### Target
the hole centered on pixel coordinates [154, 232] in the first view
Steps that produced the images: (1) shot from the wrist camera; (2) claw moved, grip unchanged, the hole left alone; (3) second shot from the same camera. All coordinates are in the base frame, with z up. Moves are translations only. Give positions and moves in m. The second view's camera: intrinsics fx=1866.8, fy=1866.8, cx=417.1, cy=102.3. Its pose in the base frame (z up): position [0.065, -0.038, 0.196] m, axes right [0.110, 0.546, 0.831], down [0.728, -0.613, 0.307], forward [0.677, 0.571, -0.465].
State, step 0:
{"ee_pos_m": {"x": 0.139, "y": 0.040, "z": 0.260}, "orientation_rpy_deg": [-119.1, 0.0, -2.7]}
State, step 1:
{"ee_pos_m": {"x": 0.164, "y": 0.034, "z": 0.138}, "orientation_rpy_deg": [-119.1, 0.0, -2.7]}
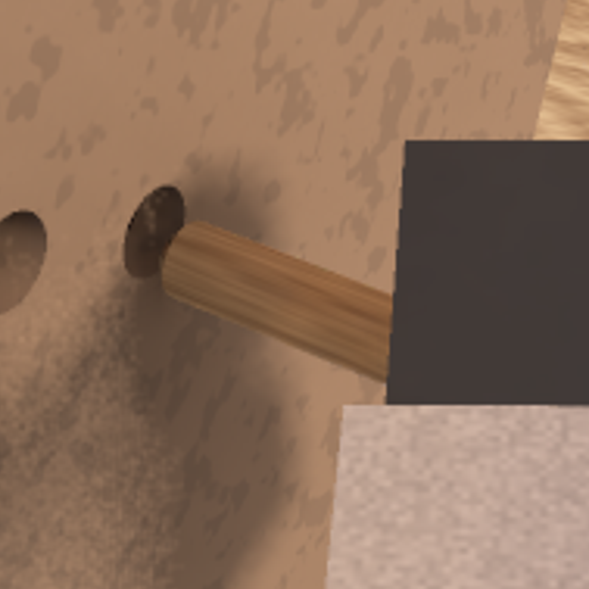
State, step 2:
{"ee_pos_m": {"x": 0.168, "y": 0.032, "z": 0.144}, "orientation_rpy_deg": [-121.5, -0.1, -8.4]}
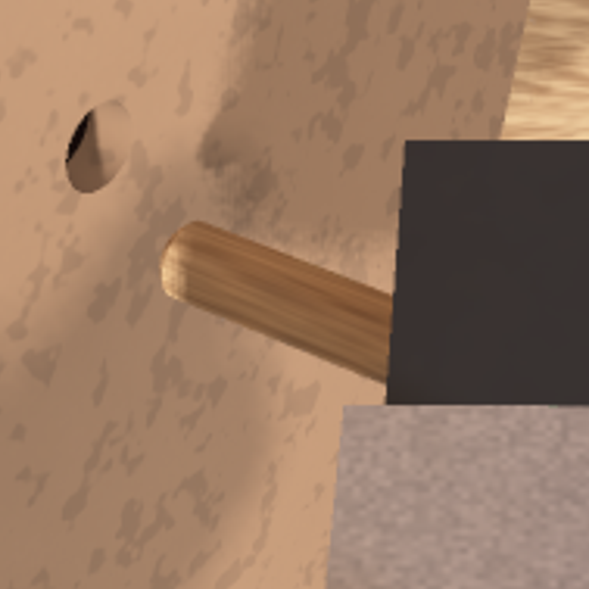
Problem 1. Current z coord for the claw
0.144
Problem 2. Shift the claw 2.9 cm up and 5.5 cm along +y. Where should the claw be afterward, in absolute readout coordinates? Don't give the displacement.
{"x": 0.168, "y": 0.087, "z": 0.173}
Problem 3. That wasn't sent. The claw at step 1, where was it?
{"x": 0.164, "y": 0.034, "z": 0.138}
